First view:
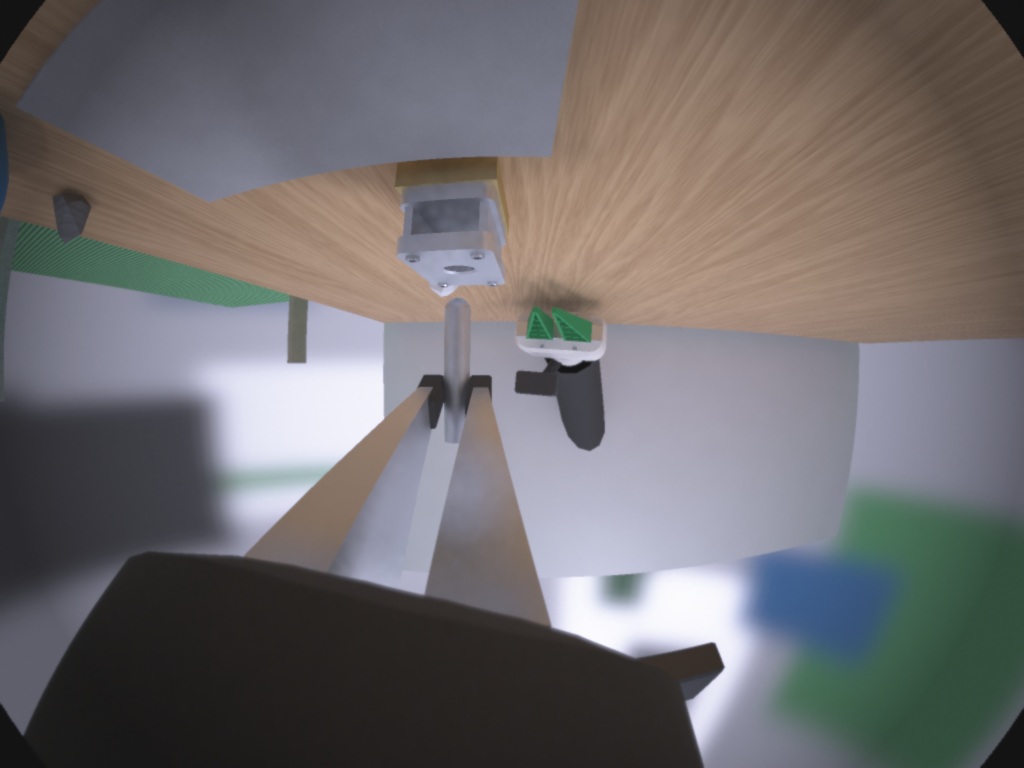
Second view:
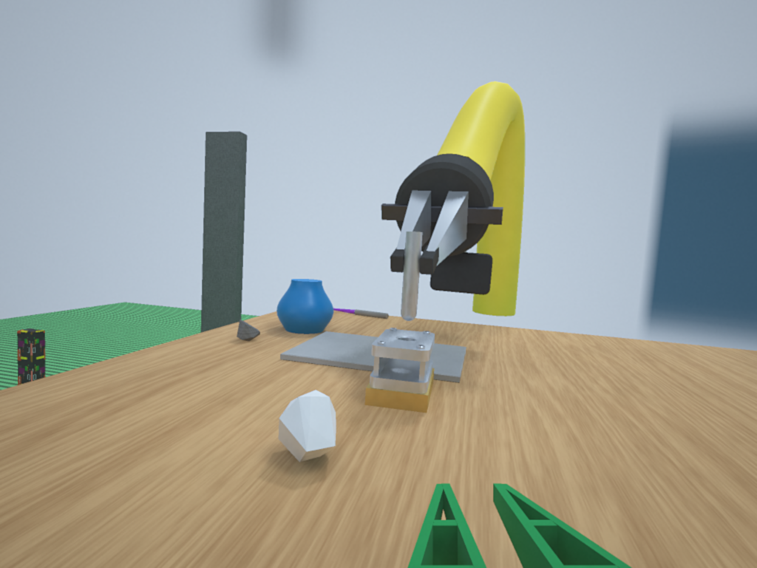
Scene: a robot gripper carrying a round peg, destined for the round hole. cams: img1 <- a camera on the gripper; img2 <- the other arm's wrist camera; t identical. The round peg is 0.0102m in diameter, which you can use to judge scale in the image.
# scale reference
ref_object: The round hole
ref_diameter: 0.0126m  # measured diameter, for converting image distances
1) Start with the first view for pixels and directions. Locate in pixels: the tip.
(457, 298)
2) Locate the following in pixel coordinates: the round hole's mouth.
(459, 270)
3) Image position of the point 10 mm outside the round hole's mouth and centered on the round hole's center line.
(458, 294)
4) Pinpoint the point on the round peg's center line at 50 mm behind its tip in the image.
(457, 426)
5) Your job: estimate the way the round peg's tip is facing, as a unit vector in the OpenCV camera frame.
[0.01, -1.00, -0.05]
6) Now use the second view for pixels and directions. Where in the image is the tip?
(408, 320)
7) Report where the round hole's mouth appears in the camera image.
(407, 338)
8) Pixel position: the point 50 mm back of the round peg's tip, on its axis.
(413, 241)
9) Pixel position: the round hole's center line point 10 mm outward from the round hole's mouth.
(408, 322)
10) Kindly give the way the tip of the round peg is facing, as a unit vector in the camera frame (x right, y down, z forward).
[-0.06, 0.99, 0.09]
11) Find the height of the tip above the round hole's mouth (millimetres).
11.3 mm
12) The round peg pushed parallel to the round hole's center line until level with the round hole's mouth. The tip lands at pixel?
(407, 338)
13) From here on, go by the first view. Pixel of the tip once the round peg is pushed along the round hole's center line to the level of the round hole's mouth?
(458, 270)
